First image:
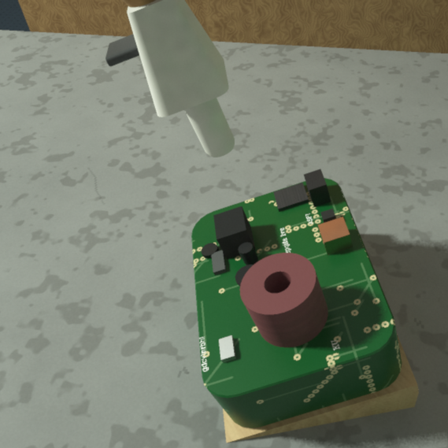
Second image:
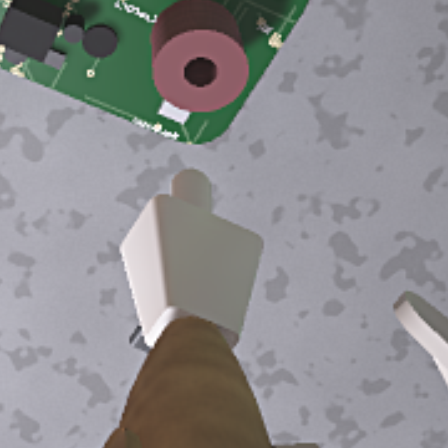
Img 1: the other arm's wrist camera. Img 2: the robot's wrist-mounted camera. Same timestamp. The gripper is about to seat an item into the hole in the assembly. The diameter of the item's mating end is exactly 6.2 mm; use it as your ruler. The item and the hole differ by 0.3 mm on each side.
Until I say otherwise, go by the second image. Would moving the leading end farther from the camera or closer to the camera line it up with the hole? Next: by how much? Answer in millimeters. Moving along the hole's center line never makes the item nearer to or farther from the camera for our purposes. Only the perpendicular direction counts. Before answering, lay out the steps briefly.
The second image: leading end at [191, 182], hole at [200, 72]
The first image: leading end at [221, 149], hole at [277, 282]
Let g be the gap along the axis, d the offset away from the second image's camera, and s the offset to the right in the second image
s ≈ -4.3 mm
In the second image it looks 16.1 mm out along the axis: 0.52 g + 0.85 d + 0.02 s = 16.1
In the first image it looks 27.8 mm out along the axis: 0.68 g - 0.33 d - 0.66 s = 27.8
Solving: g = 35.4 mm, d = -2.6 mm
So: Farther, 2.6 mm

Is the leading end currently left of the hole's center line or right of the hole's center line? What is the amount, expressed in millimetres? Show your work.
Leading end at [191, 182], hole at [200, 72]
Gap along the axis ≈ 35.5 mm
Pushed straight in, it lands at [177, 63]
Its miss has a component of 21.8 px left
Scale that way ≈ 5.1 px/mm
Offset = 21.8 / 5.1 = 4.3 mm
So: Left, 4.3 mm

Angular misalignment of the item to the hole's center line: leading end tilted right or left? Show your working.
Leading end at [191, 182]
30 mm back along its center line: [192, 353]
If it were straight, that would be at [210, 353]
The difference has a component of 18.5 px left
At about 8.7 px/mm, that's 18.5 / 8.7 = 2.1 mm
Its rear end leans asin(2.1 / 30) = 4° that way, so its leading end points right
So: Right
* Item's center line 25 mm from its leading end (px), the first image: [159, 16]
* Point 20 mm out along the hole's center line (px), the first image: [251, 222]
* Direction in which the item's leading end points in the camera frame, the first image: [0.28, 0.65, 0.70]
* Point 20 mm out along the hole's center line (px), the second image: [210, 132]
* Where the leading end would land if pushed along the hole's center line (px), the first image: [273, 267]
